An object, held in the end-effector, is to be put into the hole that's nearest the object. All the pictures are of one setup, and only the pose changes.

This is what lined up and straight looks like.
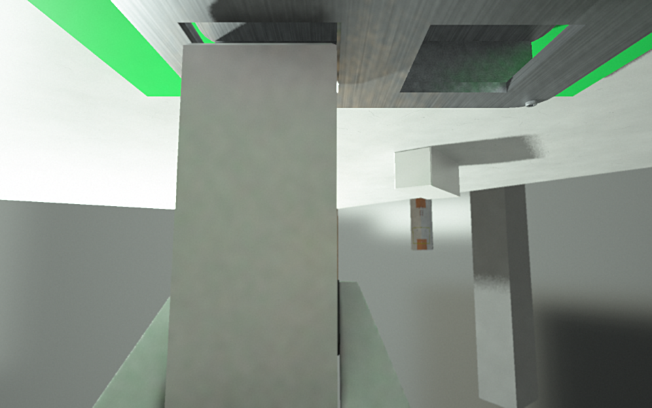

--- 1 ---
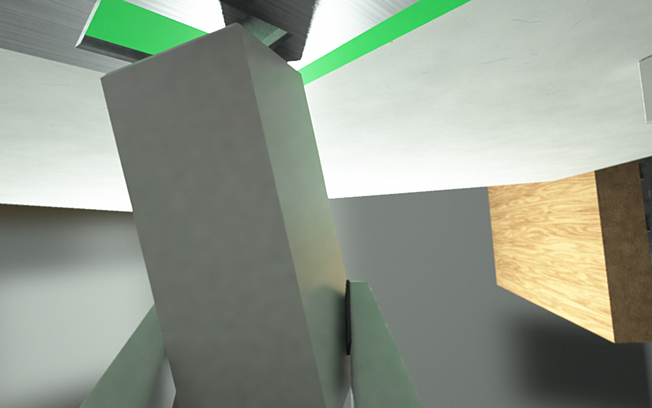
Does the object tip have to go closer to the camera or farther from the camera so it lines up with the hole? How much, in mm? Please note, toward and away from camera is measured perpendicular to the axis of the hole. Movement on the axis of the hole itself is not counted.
3.2 mm closer

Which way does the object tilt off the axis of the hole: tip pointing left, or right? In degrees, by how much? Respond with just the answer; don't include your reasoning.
10° left

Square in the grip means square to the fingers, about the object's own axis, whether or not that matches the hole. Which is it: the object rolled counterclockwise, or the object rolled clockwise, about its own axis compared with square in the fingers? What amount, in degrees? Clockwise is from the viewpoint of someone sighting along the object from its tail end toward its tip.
15° counterclockwise

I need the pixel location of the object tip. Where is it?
(213, 71)

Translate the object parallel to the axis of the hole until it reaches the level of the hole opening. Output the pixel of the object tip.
(212, 50)

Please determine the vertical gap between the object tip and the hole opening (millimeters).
6.0

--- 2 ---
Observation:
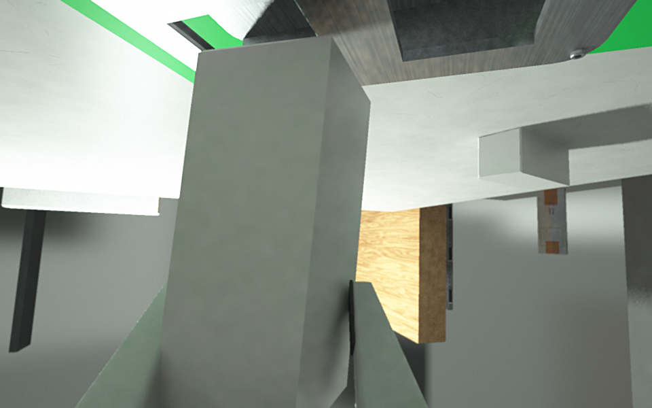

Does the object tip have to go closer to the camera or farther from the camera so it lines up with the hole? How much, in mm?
9.8 mm farther

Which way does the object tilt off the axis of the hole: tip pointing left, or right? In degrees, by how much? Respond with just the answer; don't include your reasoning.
3° right

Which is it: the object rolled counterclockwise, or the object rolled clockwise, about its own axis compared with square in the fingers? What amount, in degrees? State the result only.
20° counterclockwise

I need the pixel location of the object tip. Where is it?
(294, 76)

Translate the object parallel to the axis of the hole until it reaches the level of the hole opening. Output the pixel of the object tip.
(295, 37)

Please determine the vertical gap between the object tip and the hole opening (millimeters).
12.4

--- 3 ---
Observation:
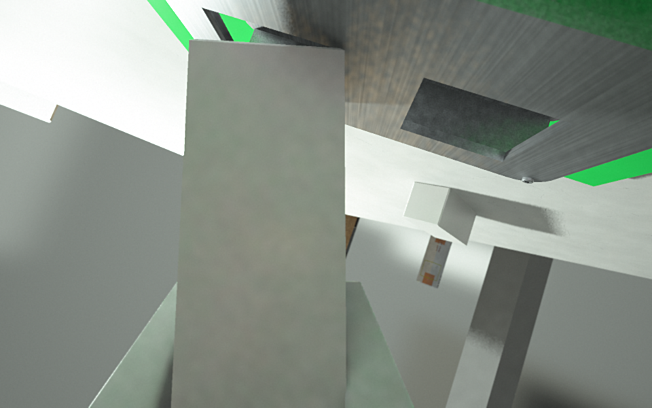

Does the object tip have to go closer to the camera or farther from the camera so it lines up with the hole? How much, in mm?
6.0 mm farther

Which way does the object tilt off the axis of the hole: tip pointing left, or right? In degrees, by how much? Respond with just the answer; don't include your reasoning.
18° left

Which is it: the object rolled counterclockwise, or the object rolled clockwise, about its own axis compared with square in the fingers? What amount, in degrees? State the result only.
7° clockwise

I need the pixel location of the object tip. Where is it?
(272, 77)

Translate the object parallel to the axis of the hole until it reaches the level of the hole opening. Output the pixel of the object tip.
(280, 57)

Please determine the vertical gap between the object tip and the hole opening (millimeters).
6.9

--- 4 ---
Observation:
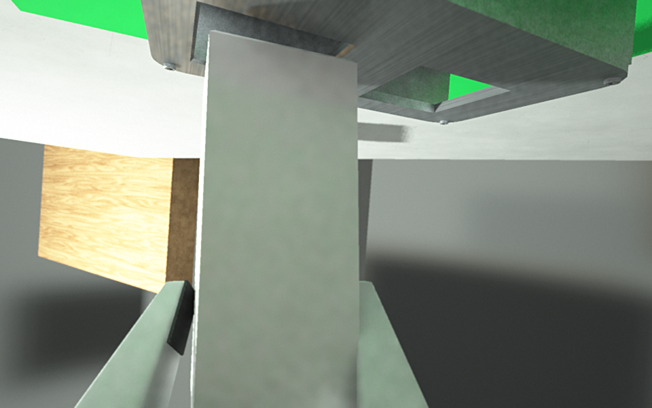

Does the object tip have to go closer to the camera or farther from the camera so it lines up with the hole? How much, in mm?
0.8 mm closer

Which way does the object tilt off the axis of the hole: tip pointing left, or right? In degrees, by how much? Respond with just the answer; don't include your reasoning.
3° left

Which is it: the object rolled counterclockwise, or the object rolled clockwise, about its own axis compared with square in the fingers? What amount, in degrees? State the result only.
22° clockwise

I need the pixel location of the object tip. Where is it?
(272, 77)

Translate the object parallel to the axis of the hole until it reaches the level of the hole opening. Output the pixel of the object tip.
(273, 57)

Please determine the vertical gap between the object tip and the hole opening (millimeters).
6.2
